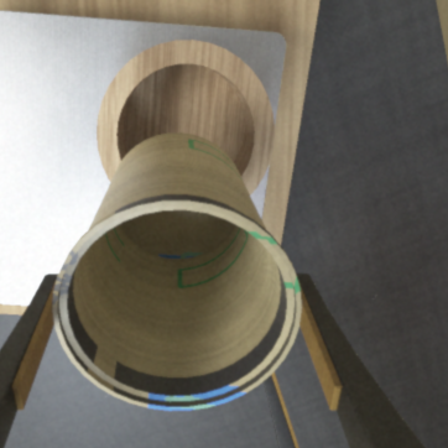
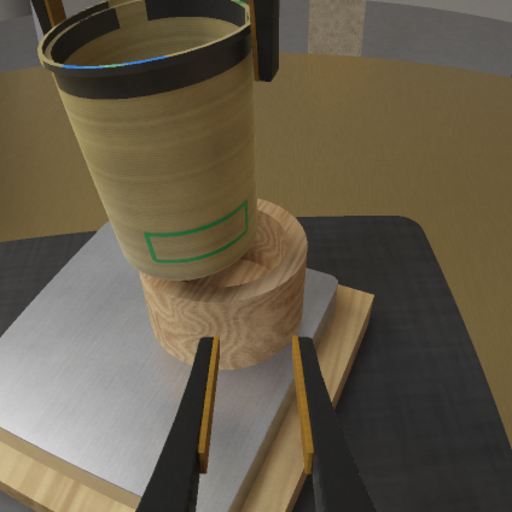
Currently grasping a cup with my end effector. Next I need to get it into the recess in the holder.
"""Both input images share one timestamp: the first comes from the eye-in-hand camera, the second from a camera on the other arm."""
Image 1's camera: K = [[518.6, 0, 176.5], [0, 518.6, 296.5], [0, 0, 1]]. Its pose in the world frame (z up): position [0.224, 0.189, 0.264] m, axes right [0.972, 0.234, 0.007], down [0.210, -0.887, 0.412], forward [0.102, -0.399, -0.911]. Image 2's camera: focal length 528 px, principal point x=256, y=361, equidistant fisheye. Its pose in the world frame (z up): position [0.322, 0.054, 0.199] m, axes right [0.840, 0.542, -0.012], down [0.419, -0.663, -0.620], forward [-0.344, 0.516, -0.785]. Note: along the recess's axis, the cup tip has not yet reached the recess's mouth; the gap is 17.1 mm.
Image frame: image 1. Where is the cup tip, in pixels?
x=176, y=200
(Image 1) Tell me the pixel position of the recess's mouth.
x=185, y=139
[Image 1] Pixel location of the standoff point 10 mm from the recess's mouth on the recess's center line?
x=186, y=143
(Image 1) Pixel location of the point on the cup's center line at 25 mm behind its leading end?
x=176, y=232
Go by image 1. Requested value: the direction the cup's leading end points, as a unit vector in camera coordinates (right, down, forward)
[0.00, -0.51, 0.86]
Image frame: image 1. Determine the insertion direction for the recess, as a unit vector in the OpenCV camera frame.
[-0.01, -0.41, 0.91]
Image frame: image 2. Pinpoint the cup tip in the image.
x=188, y=228
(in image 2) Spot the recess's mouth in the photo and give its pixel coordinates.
x=221, y=241
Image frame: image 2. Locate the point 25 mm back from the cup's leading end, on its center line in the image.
x=174, y=163
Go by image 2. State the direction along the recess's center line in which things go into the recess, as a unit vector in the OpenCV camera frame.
[0.01, 0.62, 0.78]
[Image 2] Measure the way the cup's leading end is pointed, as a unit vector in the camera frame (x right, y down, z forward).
[0.06, 0.53, 0.85]
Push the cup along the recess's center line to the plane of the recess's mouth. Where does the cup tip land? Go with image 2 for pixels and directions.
x=193, y=270
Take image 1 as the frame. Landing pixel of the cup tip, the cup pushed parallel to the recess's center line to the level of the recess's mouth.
x=176, y=188
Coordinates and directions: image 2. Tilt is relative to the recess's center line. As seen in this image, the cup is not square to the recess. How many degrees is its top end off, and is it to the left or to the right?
3 degrees, to the left
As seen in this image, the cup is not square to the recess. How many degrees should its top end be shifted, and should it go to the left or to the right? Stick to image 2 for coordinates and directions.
3 degrees, to the right
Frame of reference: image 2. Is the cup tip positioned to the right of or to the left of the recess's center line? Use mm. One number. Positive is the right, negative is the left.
-10.1
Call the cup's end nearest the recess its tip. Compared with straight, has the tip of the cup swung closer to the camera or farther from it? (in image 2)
farther
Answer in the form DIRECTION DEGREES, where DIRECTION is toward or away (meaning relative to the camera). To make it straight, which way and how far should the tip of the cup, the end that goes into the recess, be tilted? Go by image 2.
toward 6
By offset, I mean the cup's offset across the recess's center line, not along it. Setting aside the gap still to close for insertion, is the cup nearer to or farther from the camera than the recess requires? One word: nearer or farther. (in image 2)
nearer
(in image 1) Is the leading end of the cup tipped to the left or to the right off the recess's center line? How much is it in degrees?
0°
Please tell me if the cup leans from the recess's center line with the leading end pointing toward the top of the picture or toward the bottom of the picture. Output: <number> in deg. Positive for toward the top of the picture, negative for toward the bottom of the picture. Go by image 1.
7
